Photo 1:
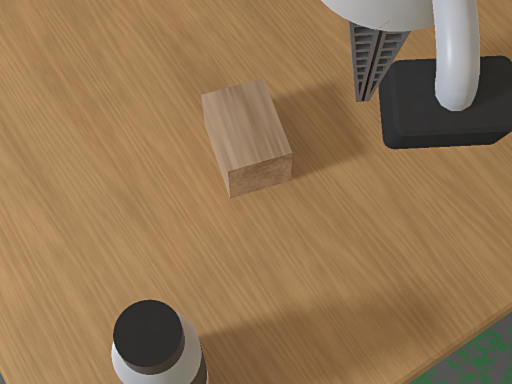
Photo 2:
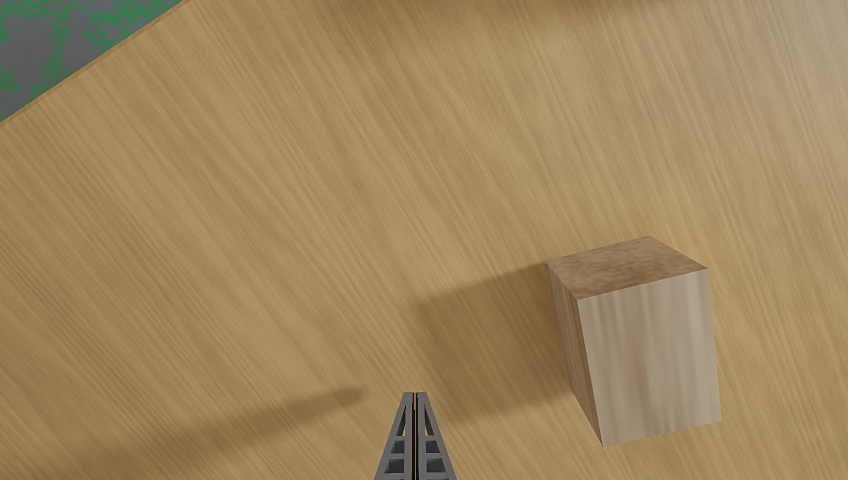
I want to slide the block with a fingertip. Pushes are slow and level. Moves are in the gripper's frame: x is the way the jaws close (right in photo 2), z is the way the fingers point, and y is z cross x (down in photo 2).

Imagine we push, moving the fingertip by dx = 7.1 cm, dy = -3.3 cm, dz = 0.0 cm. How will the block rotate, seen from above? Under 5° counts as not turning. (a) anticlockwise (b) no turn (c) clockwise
c

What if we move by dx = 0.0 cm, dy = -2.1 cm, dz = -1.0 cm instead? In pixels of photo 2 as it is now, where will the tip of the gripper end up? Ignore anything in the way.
[414, 358]

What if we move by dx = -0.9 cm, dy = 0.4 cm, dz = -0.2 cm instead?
[388, 412]

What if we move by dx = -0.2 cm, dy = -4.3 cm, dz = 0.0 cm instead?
[406, 278]
